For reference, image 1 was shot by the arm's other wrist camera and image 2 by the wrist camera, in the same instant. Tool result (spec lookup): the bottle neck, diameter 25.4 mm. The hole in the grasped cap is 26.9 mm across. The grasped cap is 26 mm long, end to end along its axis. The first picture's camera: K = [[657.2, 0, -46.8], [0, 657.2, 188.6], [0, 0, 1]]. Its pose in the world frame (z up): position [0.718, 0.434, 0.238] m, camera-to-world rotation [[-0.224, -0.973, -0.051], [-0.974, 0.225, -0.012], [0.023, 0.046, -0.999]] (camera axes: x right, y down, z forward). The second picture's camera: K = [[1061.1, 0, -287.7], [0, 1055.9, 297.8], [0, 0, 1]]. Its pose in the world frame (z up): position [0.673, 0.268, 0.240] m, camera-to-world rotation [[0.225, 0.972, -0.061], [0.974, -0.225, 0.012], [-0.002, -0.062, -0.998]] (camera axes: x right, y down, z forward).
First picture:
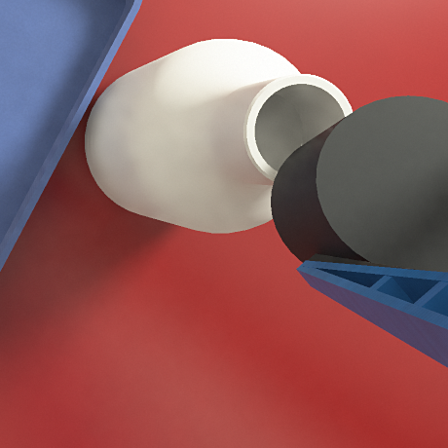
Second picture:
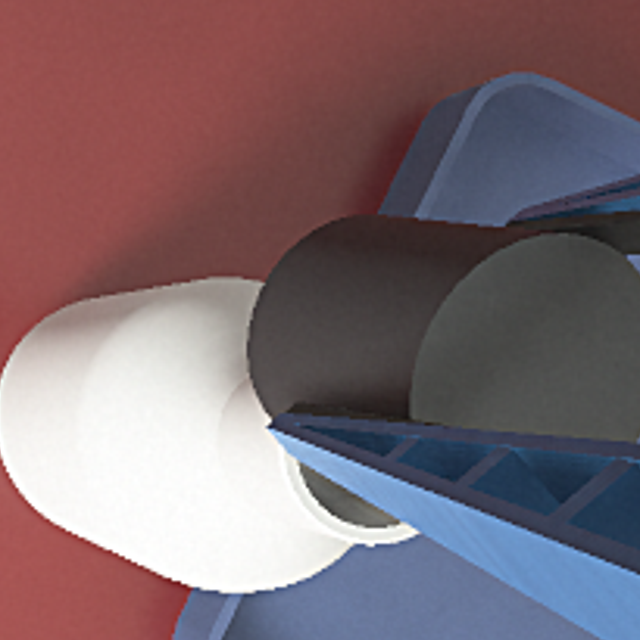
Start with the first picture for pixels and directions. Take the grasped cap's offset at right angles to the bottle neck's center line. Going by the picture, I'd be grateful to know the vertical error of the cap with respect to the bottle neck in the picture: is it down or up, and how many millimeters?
Down, 16.1 mm
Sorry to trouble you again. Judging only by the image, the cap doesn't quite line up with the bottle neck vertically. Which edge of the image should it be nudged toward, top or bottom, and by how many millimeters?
Top, 16.1 mm
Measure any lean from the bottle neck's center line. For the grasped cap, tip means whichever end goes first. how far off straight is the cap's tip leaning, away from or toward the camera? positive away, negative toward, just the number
+11°
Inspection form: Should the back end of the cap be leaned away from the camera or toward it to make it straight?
The back end should be leaned 11° away from the camera.
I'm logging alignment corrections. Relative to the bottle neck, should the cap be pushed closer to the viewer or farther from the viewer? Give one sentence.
It should be pushed closer to the viewer.
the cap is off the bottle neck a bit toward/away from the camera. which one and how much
away, 7.0 mm
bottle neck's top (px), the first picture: [300, 130]
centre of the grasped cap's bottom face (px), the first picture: [349, 205]
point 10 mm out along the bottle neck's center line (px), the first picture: [327, 128]
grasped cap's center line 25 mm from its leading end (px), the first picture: [411, 184]
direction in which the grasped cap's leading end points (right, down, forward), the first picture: [0.16, 0.17, 0.97]
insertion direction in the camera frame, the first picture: [-0.02, -0.05, 1.00]
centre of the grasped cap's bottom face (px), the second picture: [354, 333]
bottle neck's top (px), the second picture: [372, 452]
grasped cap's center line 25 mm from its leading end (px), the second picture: [530, 377]
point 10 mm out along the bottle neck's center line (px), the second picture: [420, 459]
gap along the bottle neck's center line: 7.8 mm
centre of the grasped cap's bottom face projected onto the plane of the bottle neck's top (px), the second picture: [320, 335]
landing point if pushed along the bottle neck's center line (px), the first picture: [328, 203]
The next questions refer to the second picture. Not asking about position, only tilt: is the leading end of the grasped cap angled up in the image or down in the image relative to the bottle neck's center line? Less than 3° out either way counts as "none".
up
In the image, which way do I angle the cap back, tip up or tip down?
Tip down
